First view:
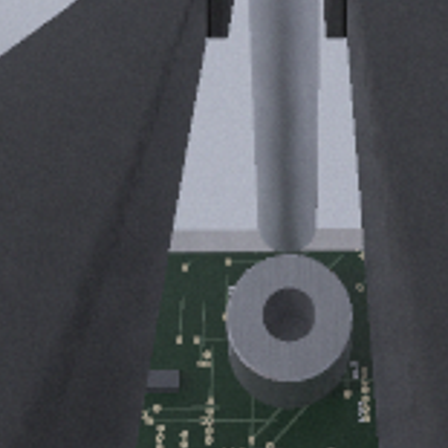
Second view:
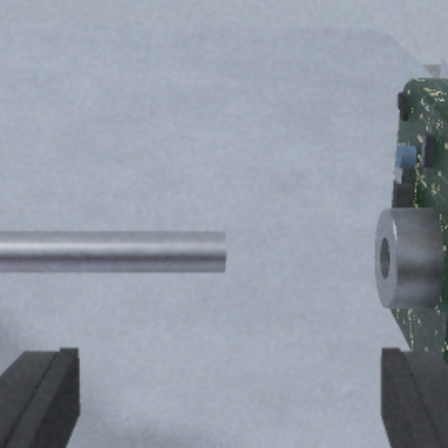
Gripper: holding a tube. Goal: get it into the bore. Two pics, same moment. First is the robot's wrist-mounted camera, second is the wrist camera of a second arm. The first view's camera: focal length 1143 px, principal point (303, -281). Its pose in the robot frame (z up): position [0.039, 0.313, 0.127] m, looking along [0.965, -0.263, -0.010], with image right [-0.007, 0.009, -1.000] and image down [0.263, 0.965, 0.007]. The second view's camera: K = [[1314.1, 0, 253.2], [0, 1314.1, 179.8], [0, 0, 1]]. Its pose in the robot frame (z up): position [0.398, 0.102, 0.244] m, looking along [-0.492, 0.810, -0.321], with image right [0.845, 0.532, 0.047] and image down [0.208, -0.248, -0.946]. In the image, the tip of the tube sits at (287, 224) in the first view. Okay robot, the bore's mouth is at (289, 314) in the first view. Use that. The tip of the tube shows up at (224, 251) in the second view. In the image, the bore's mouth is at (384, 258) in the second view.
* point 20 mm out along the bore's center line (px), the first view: (288, 257)
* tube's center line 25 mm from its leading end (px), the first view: (285, 134)
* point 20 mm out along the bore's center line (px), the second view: (300, 258)
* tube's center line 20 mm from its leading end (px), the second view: (138, 251)
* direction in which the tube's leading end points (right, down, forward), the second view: [0.99, 0.01, 0.12]
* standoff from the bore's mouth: 38 mm
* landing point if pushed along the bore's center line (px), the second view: (381, 252)
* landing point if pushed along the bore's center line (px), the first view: (289, 335)
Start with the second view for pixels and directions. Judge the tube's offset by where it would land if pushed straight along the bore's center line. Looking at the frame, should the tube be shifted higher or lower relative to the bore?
Lower
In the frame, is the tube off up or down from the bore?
up
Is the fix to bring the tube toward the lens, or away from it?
Toward the lens, 4 mm.
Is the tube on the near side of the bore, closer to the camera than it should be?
No
